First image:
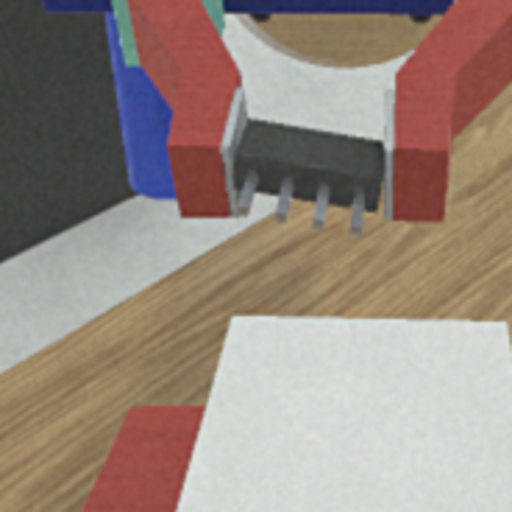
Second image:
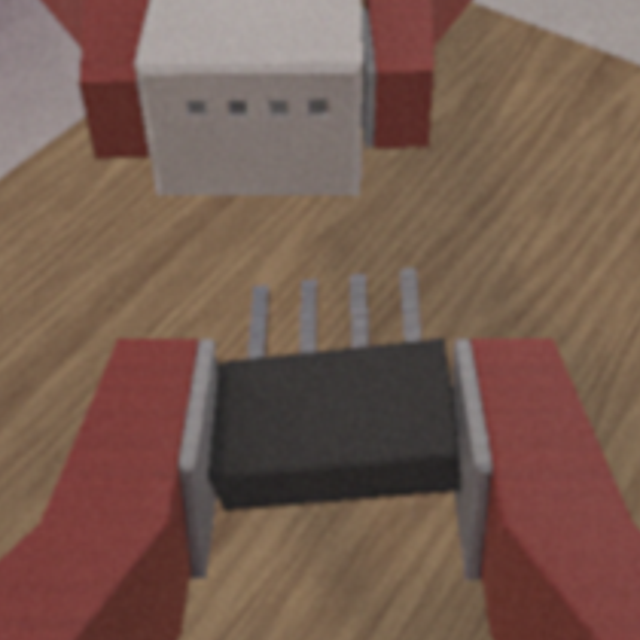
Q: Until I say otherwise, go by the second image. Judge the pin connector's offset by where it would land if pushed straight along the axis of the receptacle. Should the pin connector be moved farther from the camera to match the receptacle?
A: Yes

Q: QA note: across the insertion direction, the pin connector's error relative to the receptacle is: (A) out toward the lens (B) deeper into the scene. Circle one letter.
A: A

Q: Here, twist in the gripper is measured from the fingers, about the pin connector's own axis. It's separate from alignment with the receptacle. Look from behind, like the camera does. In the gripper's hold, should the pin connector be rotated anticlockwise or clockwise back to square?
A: It should be rotated clockwise by 9.9 degrees.

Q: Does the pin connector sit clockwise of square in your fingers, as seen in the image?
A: No

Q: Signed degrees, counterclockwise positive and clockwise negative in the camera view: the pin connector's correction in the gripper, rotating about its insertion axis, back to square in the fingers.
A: -9.9°

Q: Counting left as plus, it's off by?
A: -9.5 mm

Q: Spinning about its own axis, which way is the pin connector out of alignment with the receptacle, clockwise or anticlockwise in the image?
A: It's out anticlockwise.

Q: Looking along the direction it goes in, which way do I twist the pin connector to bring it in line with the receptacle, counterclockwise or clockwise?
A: Twist it 9.9° clockwise.
